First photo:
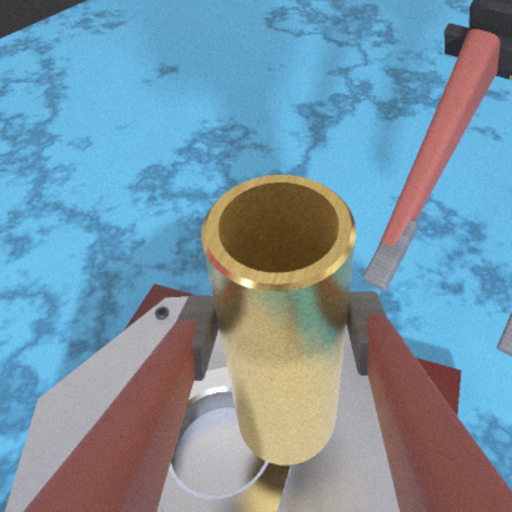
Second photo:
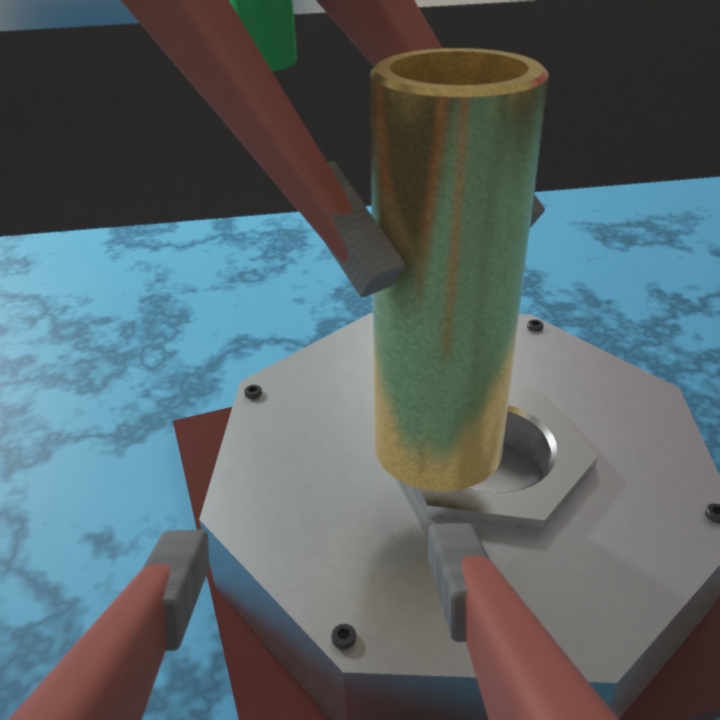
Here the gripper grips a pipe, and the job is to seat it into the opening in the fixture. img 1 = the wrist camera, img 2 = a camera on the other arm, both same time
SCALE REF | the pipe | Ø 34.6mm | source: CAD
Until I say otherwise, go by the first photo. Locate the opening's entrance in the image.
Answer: (220, 438)

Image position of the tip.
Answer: (287, 411)

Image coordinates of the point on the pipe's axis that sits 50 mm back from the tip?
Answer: (283, 337)

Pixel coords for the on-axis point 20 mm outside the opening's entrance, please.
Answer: (216, 413)

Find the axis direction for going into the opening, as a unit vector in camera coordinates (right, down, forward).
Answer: [-0.04, 0.75, 0.65]

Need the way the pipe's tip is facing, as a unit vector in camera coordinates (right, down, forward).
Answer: [-0.01, 0.74, 0.68]

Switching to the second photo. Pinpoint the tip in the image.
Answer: (437, 445)

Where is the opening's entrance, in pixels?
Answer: (490, 444)

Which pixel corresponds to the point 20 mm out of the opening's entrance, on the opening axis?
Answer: (495, 393)

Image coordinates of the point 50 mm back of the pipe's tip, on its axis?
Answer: (446, 284)

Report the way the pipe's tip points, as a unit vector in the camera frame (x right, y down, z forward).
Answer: [0.02, 0.82, 0.57]

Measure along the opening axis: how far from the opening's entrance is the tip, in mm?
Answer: 16 mm

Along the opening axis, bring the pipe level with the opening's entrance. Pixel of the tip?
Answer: (435, 485)

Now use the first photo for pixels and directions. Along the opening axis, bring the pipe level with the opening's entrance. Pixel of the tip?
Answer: (286, 431)

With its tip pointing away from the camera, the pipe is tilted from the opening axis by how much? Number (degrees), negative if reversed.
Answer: +1

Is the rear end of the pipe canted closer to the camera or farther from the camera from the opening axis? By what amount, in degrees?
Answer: closer, 1°

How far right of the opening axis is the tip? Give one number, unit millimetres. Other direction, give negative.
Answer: +24

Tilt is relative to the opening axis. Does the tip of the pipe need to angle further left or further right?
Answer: Further left

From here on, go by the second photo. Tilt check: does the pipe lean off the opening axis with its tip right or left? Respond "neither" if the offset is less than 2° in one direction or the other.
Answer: neither
